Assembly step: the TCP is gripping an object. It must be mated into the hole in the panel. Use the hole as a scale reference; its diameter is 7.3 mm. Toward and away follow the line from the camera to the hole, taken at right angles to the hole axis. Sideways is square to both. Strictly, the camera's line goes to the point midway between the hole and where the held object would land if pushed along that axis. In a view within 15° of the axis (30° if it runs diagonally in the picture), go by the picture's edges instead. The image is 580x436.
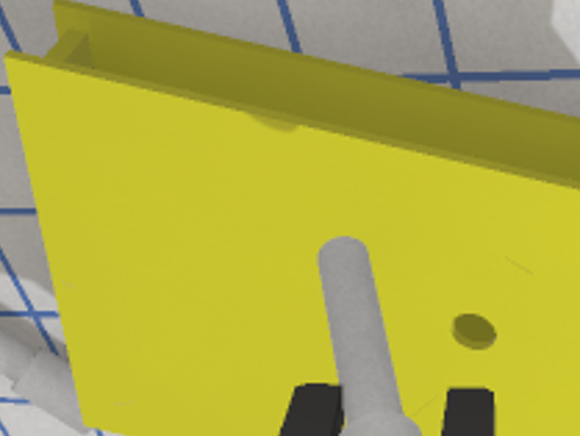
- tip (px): (343, 257)
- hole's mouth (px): (473, 331)
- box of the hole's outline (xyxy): [450, 313, 496, 349]
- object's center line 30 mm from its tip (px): (372, 405)
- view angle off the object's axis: 37 degrees
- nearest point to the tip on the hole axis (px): (455, 380)
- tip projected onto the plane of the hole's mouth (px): (366, 210)

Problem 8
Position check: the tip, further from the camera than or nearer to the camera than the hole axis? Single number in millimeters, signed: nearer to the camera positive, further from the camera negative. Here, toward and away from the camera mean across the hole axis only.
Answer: +13.5

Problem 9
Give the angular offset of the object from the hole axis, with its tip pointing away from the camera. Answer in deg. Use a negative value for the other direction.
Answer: +10

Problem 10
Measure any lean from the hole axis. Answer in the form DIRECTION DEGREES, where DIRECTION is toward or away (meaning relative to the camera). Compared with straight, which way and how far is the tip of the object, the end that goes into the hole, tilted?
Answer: away 10

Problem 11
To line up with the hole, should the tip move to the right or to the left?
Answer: right

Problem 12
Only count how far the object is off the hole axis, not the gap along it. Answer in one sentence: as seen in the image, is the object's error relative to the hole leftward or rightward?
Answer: Its error is leftward.
